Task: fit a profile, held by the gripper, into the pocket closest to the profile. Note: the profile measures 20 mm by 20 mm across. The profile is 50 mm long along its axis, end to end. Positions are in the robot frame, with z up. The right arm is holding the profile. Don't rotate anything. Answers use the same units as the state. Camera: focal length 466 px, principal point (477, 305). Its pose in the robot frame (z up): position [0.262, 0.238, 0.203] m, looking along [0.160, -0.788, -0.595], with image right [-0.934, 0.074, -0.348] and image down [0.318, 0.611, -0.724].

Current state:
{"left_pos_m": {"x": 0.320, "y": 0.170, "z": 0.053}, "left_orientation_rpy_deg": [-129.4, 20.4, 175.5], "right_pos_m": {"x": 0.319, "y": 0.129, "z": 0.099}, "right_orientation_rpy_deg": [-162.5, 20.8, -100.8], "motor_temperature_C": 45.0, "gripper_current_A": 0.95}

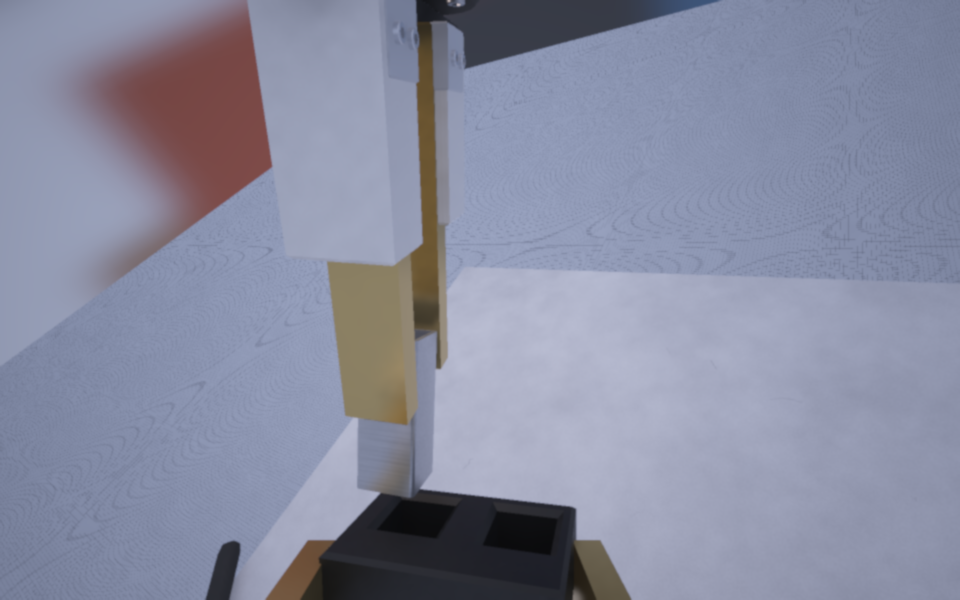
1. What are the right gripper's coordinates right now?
{"x": 0.319, "y": 0.129, "z": 0.099}

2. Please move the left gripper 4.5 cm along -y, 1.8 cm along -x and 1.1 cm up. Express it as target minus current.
{"x": -0.018, "y": -0.045, "z": 0.011}

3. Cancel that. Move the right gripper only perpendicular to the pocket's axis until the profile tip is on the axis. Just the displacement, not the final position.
{"x": -0.007, "y": 0.003, "z": -0.001}
